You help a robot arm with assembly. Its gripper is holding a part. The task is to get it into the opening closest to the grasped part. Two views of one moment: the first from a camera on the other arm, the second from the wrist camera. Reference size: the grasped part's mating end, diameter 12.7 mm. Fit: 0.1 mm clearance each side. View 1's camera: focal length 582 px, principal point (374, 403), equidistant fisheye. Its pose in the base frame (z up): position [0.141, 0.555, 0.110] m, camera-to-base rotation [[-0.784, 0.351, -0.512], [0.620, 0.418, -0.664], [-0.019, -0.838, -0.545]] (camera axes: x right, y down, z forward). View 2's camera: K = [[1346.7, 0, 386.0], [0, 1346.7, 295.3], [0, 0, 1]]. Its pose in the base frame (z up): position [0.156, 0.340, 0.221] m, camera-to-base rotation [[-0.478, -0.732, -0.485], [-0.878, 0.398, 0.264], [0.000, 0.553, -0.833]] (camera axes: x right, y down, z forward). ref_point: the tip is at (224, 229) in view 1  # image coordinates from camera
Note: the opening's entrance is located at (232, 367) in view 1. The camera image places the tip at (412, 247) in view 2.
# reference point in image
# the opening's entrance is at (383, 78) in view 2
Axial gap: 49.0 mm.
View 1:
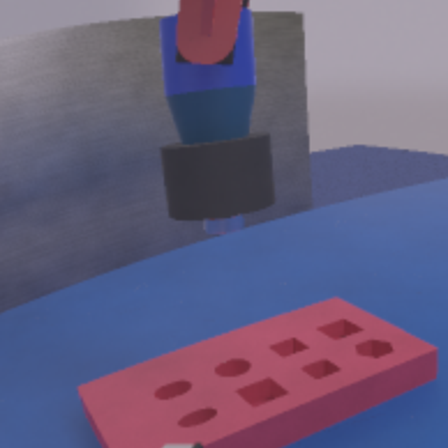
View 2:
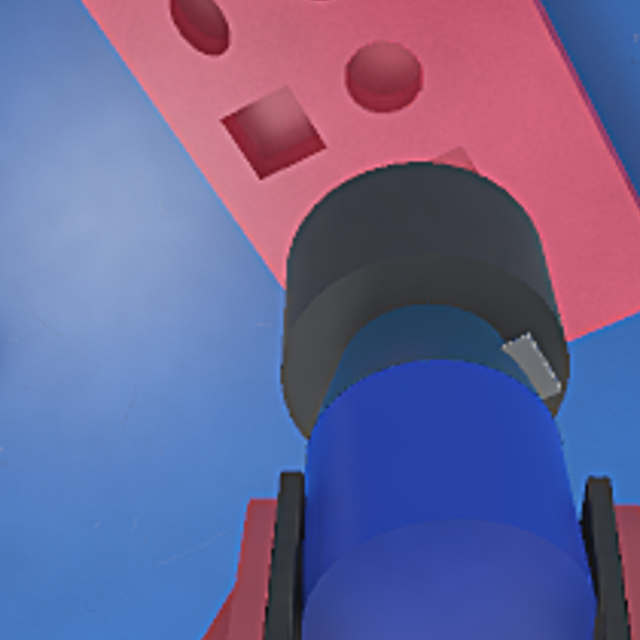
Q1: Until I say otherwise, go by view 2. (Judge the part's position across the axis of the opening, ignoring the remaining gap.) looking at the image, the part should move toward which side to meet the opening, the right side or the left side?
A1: the left side
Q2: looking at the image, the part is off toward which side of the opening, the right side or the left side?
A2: the right side
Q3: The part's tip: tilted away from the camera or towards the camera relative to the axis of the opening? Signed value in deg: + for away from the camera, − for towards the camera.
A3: 0
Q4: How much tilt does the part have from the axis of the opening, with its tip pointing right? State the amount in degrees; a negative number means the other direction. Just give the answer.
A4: -2
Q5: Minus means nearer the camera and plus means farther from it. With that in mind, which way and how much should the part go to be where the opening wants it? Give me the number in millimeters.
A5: -3 mm
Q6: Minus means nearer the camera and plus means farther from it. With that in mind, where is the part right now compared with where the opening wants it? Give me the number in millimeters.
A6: +3 mm
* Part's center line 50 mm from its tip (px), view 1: (209, 77)
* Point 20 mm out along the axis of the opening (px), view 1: (225, 316)
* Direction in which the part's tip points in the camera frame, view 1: [0.03, 0.86, 0.52]
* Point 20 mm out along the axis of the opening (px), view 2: (383, 132)
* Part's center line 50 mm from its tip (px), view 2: (436, 488)
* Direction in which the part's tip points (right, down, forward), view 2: [-0.03, -0.55, 0.84]
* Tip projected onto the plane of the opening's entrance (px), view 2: (408, 95)
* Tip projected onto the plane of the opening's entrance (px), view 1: (242, 361)
